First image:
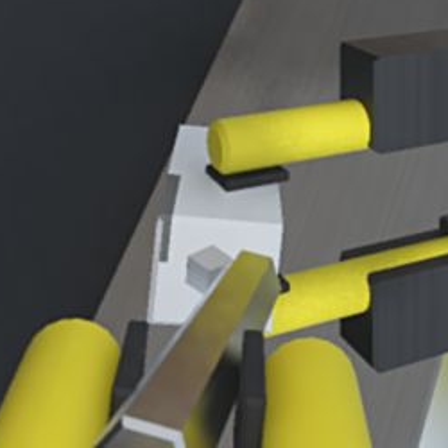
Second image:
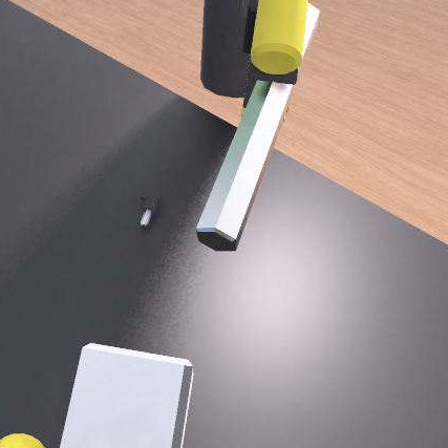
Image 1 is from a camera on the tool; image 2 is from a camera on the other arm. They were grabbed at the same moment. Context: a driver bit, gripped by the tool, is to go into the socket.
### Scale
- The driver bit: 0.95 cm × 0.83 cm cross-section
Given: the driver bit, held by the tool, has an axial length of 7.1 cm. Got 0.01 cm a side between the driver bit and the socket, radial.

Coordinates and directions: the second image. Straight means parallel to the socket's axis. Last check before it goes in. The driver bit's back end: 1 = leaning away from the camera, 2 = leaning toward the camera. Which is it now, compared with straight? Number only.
1

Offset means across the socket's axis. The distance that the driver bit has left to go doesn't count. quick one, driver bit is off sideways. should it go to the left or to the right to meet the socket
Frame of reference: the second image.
to the left

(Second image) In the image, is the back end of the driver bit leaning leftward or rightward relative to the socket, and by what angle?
Rightward, 11.5°

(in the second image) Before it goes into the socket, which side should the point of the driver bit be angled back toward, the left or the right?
It should be angled back toward the right.

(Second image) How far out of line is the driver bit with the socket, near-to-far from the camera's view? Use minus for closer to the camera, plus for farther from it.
-6.7 mm

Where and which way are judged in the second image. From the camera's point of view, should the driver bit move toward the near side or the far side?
Toward the far side.
